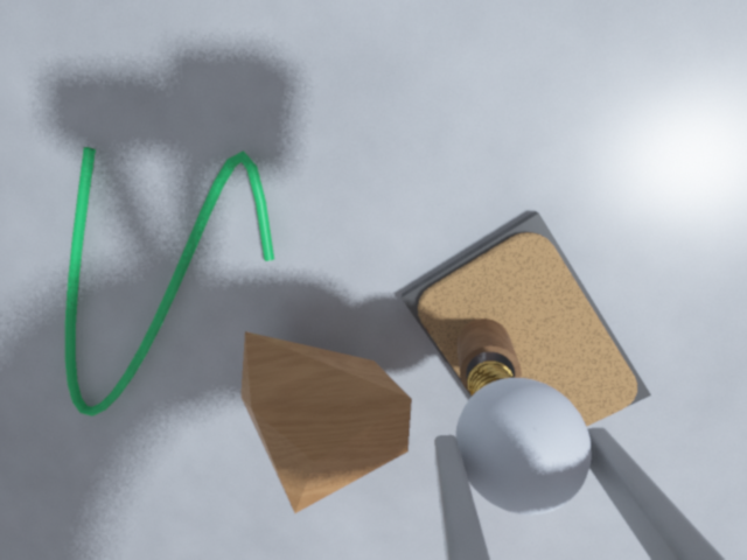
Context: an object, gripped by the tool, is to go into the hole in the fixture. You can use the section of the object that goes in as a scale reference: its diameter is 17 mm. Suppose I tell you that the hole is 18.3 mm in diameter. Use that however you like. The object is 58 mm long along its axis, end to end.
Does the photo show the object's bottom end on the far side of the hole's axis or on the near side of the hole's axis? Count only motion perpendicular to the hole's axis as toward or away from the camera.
far side
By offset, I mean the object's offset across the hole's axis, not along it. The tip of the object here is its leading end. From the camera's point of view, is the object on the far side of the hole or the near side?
The far side
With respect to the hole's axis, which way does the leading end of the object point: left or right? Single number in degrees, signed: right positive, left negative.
-7
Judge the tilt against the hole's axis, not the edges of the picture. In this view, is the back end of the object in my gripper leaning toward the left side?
No
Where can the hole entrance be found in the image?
[490, 373]
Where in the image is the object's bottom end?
[489, 380]
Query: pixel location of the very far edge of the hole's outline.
[495, 394]
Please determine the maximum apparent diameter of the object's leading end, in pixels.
42
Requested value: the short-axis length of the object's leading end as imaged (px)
37
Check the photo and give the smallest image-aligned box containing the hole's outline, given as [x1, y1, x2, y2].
[466, 351, 515, 395]
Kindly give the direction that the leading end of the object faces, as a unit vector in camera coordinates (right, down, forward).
[0.00, -0.27, 0.96]
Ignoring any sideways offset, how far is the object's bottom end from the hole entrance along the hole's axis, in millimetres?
3.3 mm
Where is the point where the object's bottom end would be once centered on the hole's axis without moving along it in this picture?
[491, 377]
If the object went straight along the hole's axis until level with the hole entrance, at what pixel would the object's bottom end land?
[488, 376]
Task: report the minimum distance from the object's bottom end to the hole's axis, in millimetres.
1.2
